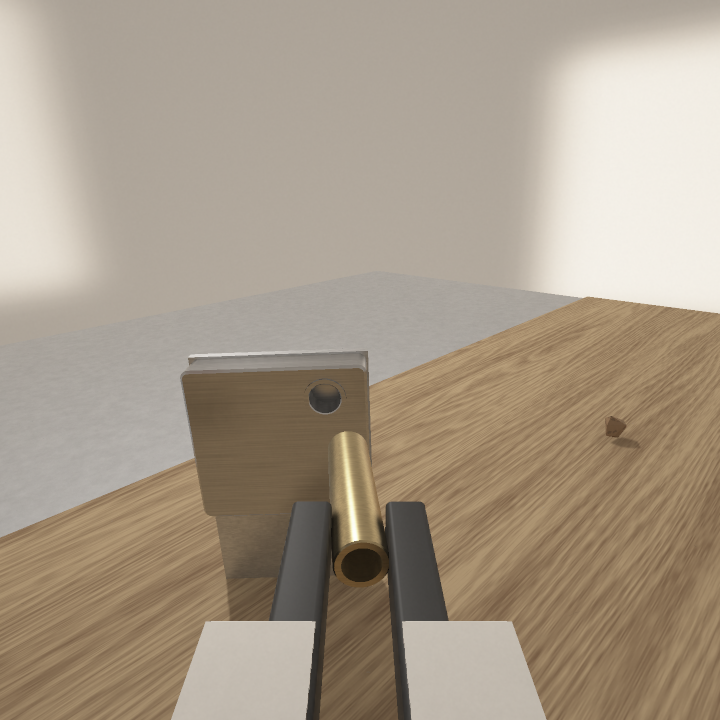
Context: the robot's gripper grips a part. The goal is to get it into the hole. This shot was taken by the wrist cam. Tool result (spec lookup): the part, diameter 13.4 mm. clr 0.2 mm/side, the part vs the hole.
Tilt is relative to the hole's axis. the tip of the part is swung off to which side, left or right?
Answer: left

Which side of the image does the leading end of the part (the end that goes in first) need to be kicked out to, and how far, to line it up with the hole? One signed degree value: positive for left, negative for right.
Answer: -4°

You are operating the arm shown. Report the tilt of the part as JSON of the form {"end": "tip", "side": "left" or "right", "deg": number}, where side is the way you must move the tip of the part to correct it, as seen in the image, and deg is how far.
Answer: {"end": "tip", "side": "right", "deg": 4}

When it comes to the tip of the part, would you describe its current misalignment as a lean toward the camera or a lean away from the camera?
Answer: Away

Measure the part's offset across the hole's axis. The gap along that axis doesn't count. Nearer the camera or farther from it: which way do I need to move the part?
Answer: Farther from it.

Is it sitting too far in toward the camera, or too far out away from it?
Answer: Too far in toward the camera

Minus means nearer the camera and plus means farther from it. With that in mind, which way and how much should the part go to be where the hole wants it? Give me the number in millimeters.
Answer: +5 mm

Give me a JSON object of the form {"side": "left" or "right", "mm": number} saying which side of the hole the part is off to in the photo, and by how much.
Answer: {"side": "right", "mm": 11}

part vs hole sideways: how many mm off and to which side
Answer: 11 mm, right

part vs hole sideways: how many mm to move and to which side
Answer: 11 mm, left
